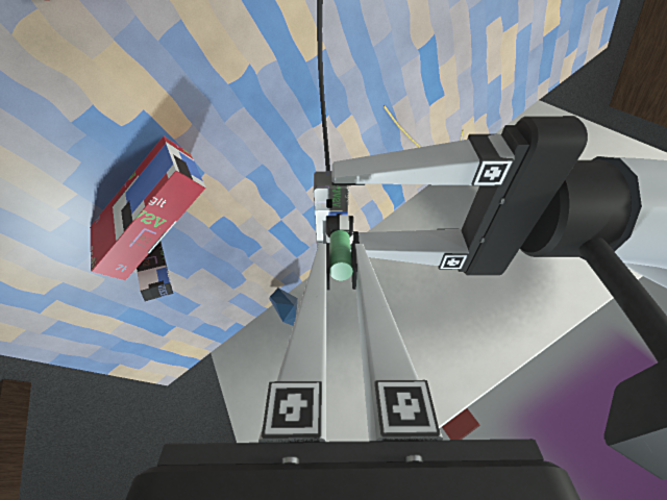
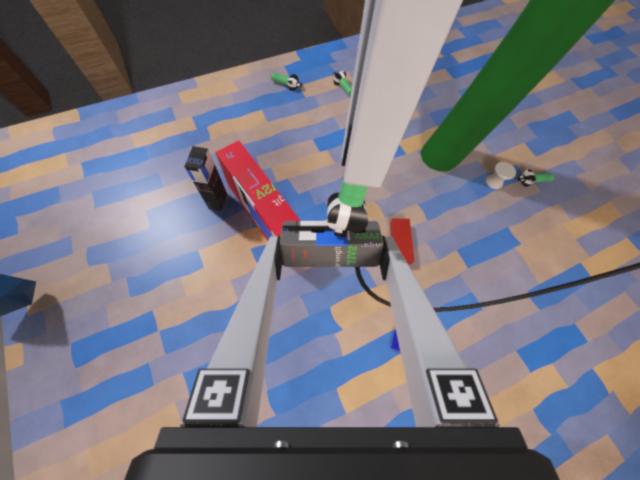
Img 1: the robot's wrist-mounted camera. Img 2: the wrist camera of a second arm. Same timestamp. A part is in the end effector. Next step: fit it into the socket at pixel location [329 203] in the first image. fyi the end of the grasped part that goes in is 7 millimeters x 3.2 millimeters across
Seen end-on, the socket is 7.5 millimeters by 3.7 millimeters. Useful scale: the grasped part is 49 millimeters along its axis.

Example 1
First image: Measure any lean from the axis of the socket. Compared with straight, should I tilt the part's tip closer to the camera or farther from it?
Closer to the camera.
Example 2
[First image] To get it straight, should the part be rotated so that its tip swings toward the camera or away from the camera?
Toward the camera
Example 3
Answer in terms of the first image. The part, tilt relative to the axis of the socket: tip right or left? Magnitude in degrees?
Right, 1°
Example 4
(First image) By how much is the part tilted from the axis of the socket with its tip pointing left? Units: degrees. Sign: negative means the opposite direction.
-1
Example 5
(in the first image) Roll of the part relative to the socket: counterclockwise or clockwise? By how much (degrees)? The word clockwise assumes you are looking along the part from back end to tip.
Clockwise, 1°
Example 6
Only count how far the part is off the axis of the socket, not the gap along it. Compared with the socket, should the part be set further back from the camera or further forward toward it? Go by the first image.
Further forward
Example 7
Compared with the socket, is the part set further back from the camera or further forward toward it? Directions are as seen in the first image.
Further back
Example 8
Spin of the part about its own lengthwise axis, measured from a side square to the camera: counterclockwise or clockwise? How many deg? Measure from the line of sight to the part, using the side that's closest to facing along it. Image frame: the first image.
Can't tell exactly from this view: somewhere between 25° clockwise and 3° counterclockwise. I'd look again from closer, or from another side.
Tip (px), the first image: (338, 218)
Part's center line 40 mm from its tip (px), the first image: (340, 260)
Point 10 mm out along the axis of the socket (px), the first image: (329, 215)
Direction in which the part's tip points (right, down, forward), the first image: [-0.01, -0.62, 0.78]
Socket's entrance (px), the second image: (359, 230)
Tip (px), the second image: (340, 234)
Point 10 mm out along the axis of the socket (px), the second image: (360, 215)
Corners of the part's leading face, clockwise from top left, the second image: (333, 232), (346, 234), (346, 237), (333, 235)
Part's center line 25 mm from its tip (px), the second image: (352, 194)
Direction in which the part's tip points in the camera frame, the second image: [-0.19, 0.76, 0.63]
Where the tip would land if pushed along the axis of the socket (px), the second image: (340, 237)
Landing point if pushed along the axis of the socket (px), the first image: (338, 216)
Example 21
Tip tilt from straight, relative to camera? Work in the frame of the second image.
2° toward the camera.
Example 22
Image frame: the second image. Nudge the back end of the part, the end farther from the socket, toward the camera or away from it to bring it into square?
Toward the camera
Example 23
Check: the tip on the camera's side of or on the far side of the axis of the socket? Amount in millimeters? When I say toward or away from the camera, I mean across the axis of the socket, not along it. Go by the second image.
Camera's side, 6.9 mm
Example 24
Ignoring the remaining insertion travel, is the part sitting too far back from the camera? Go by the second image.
No.
